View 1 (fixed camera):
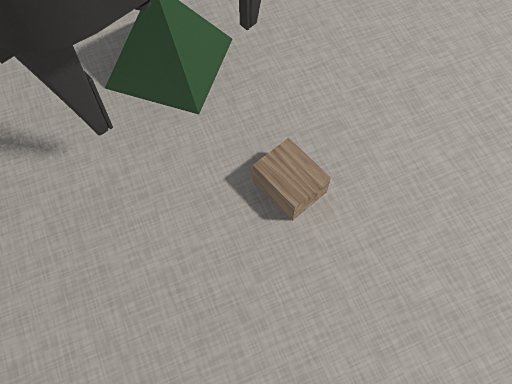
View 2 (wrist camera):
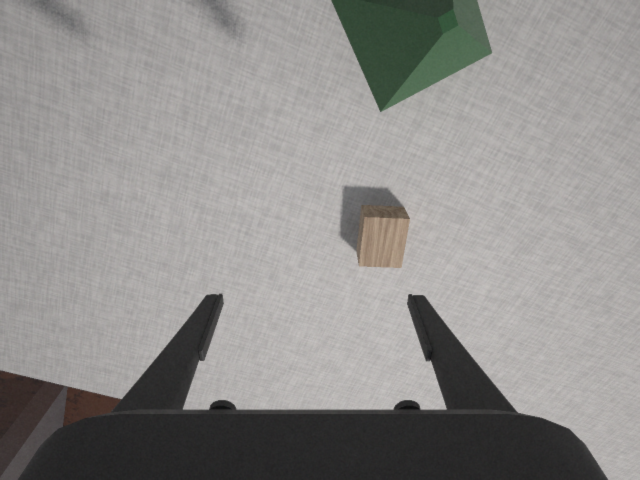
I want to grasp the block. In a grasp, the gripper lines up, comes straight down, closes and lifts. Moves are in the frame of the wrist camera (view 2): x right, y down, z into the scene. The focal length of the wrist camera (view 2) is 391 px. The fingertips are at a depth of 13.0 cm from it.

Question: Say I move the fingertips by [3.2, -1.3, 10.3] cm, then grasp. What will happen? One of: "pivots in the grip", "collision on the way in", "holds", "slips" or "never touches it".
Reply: holds

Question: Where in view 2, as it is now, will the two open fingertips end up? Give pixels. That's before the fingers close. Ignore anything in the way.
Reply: [320, 250] and [422, 250]
